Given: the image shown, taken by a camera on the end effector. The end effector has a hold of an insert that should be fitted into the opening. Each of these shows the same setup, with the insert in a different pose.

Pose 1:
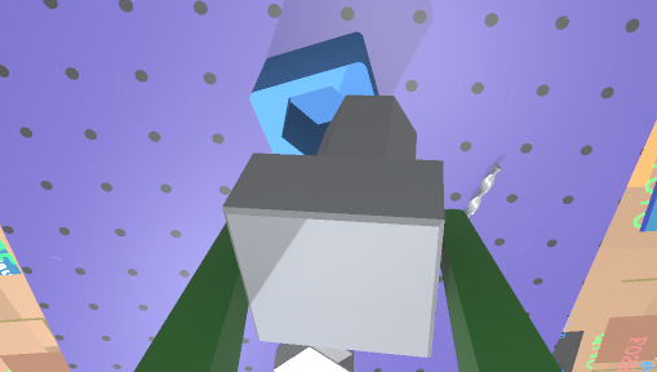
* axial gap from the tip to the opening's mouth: 11.0 mm

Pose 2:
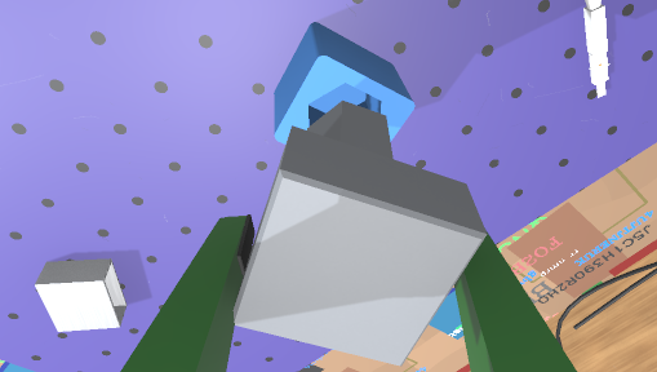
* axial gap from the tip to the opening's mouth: 18.5 mm

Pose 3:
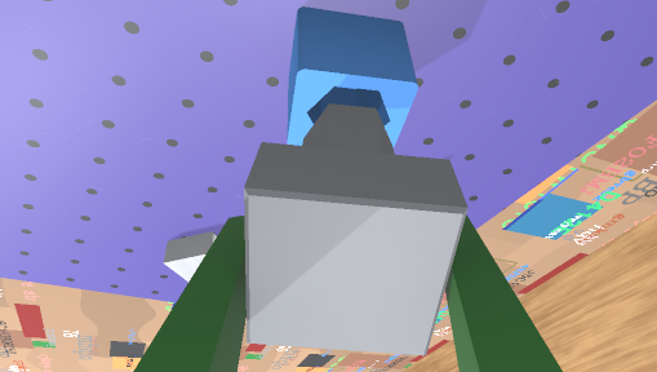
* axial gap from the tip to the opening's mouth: 14.0 mm

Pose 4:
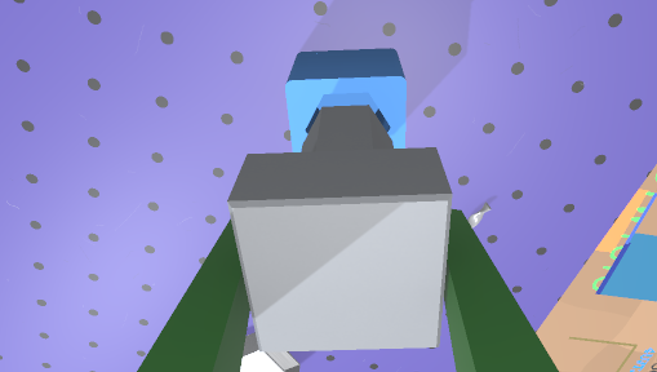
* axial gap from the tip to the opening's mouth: 11.0 mm

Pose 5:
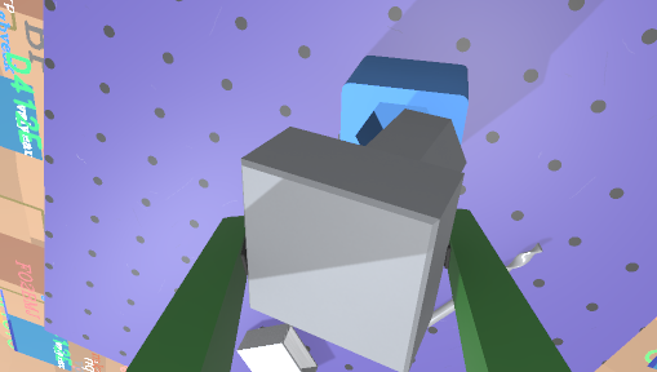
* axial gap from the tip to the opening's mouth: 4.4 mm

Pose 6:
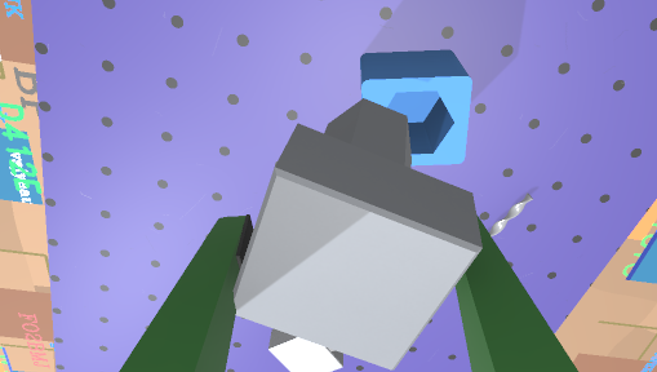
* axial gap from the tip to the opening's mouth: 27.6 mm

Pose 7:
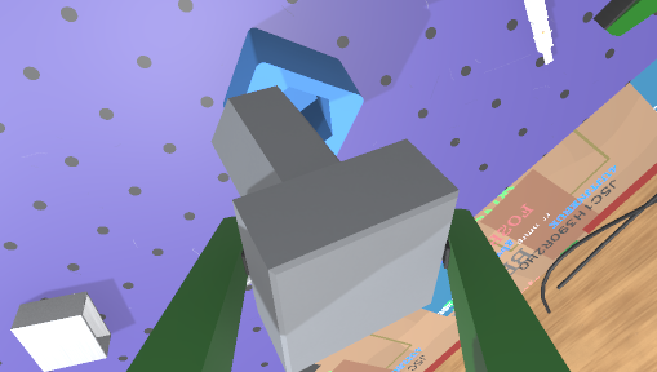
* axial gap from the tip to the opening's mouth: 19.8 mm

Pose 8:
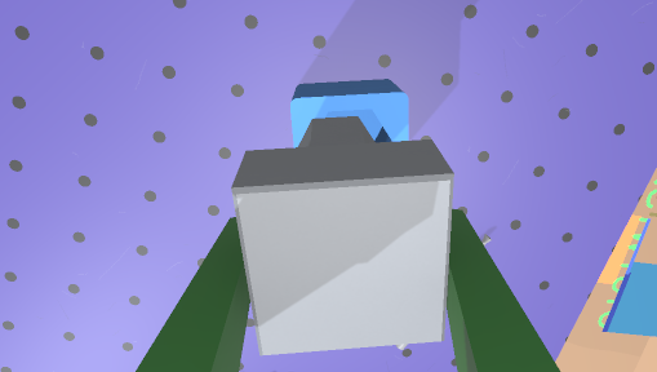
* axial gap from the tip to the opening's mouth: 8.6 mm
